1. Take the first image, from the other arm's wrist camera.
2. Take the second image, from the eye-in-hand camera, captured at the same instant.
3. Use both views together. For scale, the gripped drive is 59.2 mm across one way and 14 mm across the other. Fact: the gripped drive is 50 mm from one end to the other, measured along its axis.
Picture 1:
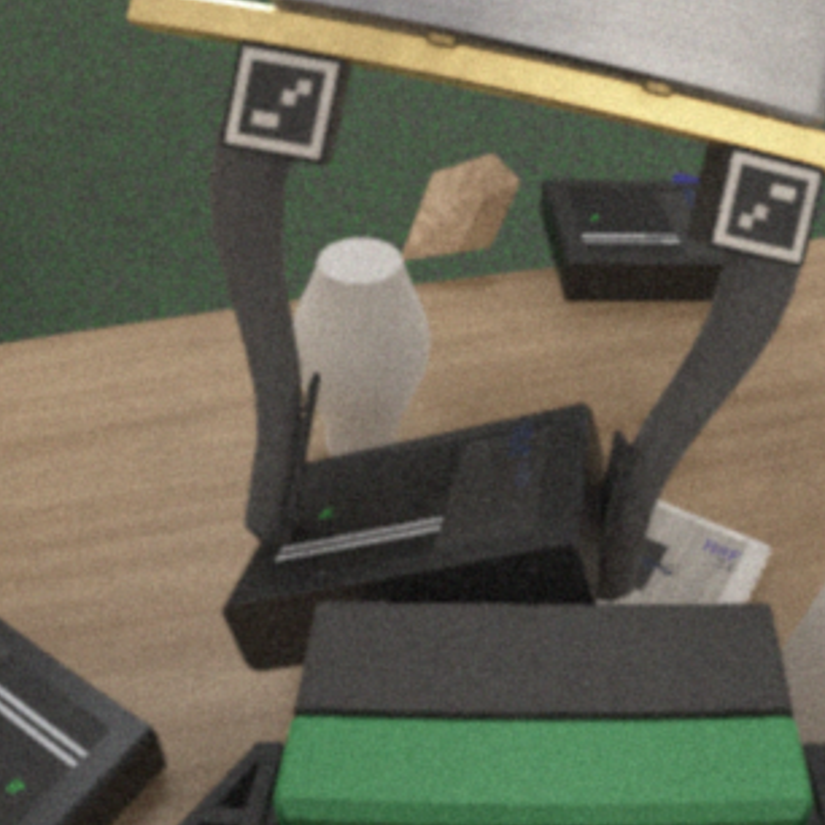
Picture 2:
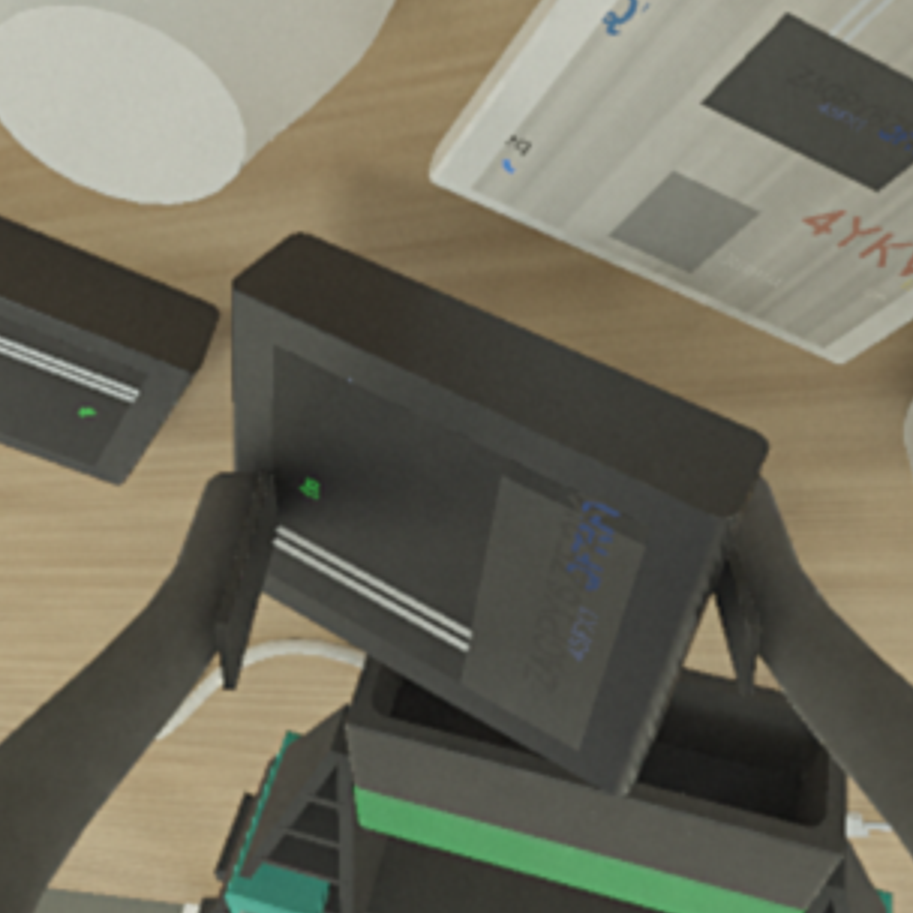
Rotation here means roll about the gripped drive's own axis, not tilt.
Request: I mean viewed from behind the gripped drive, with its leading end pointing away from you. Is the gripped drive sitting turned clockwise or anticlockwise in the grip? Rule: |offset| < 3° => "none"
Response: clockwise
